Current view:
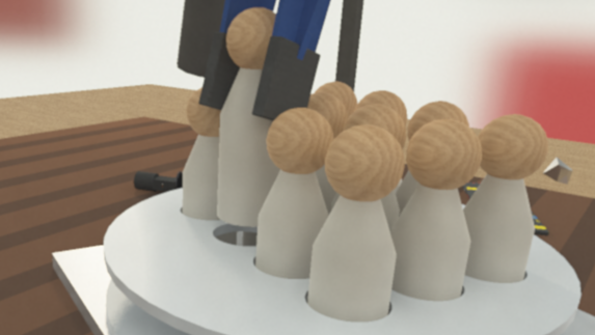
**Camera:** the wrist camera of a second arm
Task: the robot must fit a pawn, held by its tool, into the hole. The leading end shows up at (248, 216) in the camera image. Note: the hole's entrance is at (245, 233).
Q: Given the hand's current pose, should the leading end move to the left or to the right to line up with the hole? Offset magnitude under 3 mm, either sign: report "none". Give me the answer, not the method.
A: none
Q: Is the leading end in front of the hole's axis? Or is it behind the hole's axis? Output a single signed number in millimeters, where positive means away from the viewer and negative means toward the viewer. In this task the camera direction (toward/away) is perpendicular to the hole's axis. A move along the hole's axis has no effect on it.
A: -0.8
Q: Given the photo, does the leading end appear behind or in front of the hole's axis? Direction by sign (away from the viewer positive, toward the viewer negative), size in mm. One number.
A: -0.8
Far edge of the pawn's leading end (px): (248, 207)
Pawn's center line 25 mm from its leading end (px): (251, 159)
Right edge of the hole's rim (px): (279, 235)
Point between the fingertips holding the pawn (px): (249, 116)
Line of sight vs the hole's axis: 69°
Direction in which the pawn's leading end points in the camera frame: [-0.04, 0.94, 0.34]
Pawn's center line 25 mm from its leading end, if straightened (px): (251, 159)
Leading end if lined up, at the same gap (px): (246, 215)
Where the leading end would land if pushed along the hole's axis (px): (247, 234)
